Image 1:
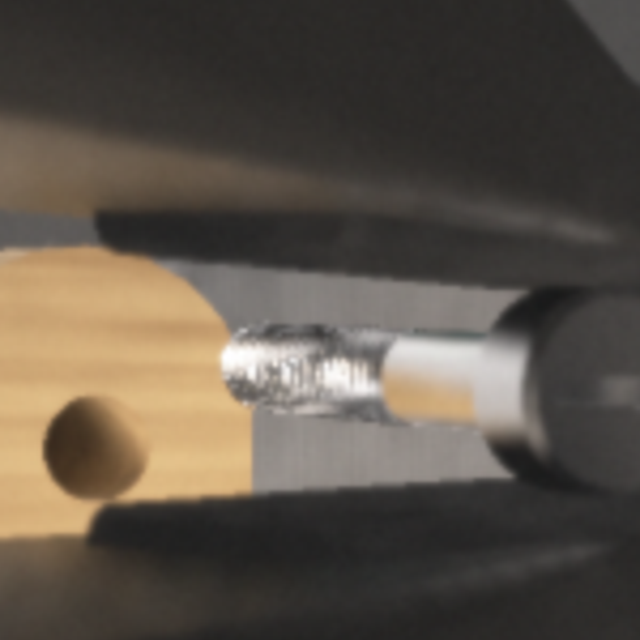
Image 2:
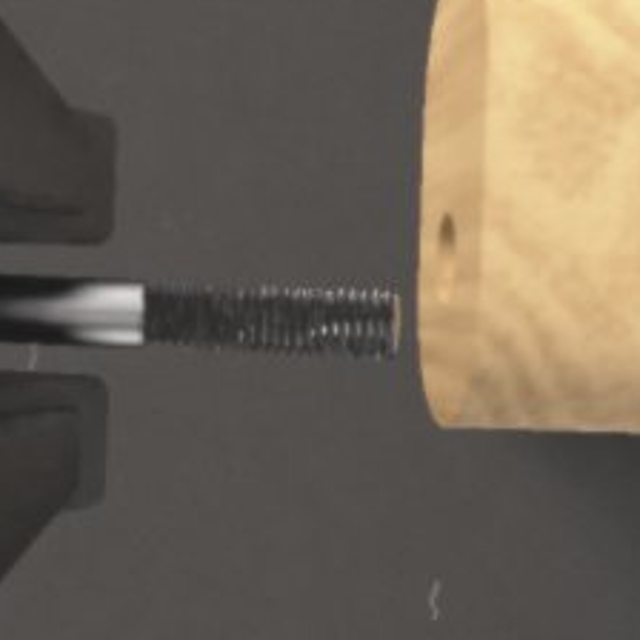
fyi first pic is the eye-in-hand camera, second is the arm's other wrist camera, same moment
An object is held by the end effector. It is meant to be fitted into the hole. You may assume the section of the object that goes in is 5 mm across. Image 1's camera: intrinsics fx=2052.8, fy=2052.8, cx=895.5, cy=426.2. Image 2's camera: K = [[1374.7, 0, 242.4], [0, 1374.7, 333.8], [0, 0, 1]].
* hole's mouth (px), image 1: (97, 448)
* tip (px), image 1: (260, 366)
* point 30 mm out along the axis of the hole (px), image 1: (369, 483)
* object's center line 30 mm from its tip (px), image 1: (563, 388)
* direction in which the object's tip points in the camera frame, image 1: [-0.69, -0.05, 0.72]
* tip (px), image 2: (393, 325)
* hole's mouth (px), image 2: (445, 257)
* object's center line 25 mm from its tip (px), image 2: (37, 310)
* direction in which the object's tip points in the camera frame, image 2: [1.00, 0.04, 0.05]
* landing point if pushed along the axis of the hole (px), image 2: (418, 326)
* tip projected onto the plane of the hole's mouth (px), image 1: (246, 366)
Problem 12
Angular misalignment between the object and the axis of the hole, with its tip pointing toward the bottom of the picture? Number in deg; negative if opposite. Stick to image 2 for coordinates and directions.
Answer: 1
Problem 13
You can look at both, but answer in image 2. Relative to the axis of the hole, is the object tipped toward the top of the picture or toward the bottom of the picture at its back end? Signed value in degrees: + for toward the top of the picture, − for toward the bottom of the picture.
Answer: 1
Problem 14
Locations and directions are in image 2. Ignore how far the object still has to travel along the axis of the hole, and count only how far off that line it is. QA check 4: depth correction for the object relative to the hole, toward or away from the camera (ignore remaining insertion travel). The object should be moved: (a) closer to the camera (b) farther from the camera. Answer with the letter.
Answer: a
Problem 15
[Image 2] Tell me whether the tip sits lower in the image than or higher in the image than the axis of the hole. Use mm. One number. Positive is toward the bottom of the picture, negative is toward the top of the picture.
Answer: 4.7
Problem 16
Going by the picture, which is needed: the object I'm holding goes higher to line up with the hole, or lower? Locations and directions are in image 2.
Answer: higher
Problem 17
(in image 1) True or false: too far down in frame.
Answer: False
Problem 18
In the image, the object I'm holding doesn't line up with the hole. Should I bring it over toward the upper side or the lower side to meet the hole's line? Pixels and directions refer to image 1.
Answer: lower
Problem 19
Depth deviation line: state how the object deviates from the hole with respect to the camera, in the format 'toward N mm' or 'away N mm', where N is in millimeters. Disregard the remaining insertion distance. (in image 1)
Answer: away 8.0 mm
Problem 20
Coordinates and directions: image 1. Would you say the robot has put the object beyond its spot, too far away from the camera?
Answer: Yes
